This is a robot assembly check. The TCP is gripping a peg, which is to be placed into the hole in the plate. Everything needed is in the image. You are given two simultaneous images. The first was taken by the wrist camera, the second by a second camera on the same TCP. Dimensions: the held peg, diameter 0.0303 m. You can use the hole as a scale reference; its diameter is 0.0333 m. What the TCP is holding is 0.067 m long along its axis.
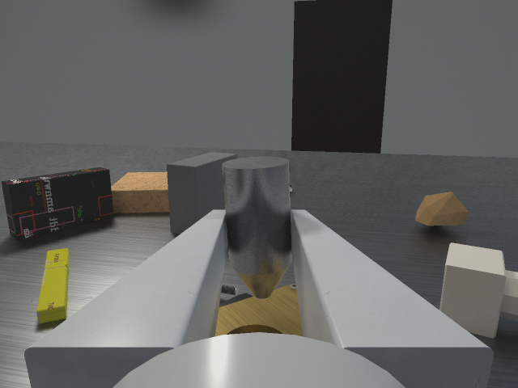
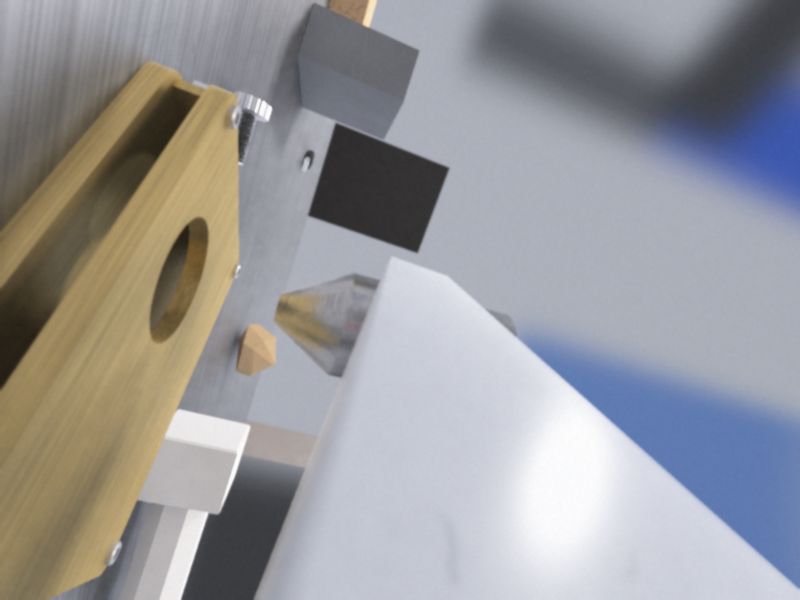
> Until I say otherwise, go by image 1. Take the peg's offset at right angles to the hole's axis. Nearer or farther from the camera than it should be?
farther

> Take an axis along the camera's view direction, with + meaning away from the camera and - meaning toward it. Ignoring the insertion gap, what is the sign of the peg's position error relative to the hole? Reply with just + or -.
+

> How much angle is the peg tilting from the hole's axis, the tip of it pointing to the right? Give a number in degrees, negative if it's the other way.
3

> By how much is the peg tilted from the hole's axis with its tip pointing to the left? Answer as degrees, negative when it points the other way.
-3
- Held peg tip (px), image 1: [262, 294]
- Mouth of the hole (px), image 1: [254, 343]
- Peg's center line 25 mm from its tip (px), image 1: [260, 247]
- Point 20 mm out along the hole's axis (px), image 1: [254, 307]
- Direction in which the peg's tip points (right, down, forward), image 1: [0.05, 0.97, 0.26]
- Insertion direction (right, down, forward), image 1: [0.00, 0.97, 0.26]
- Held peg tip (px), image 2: [278, 307]
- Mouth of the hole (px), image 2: [182, 280]
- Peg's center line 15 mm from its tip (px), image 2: [330, 320]
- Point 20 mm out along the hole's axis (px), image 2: [261, 303]
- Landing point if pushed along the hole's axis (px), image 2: [190, 282]
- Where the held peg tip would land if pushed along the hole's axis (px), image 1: [262, 336]
